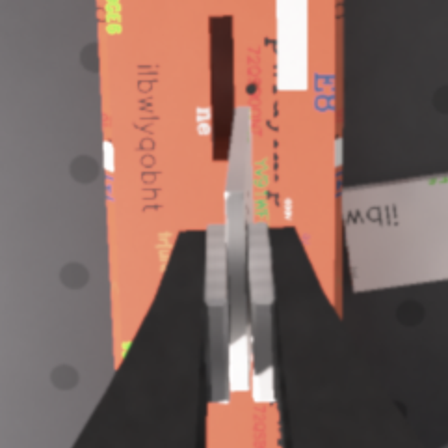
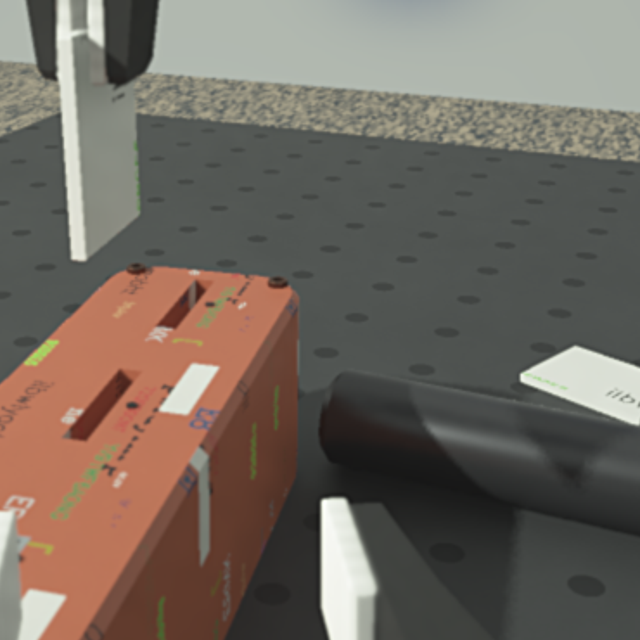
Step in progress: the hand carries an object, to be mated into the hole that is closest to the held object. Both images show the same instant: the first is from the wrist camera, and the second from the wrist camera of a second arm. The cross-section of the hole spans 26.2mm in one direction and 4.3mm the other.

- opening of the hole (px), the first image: (222, 89)
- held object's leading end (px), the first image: (245, 187)
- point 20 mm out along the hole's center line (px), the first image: (219, 128)
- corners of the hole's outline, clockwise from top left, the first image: (208, 15), (233, 15), (236, 161), (211, 161)
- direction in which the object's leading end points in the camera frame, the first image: [0.02, -0.19, 0.98]
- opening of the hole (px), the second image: (104, 402)
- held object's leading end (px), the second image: (108, 236)
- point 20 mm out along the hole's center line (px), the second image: (99, 290)
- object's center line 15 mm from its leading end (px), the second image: (102, 140)
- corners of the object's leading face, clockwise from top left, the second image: (72, 260), (128, 214), (140, 215), (85, 261)
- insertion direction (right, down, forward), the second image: [0.02, 0.94, 0.33]
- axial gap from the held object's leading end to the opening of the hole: 31.2 mm
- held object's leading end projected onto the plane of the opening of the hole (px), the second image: (115, 419)
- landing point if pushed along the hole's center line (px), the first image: (245, 116)

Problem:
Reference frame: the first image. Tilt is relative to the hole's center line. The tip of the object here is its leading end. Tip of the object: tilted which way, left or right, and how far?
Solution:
2° to the right

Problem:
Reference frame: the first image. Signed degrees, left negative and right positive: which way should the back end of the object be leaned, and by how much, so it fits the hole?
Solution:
+2°

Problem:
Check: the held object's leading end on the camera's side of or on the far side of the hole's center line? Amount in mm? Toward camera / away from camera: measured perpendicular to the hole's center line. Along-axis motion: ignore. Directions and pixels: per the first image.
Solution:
4.7 mm to the far side

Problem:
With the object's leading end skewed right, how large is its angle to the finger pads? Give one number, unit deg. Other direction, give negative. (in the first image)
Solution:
3

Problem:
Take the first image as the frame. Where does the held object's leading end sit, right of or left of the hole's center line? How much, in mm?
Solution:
4.2 mm right

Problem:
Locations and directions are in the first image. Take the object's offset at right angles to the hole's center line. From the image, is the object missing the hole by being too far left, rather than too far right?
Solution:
No

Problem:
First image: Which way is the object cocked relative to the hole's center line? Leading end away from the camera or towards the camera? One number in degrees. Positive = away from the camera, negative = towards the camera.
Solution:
1

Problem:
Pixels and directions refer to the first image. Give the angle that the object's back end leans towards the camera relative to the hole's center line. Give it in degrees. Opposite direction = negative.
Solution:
1
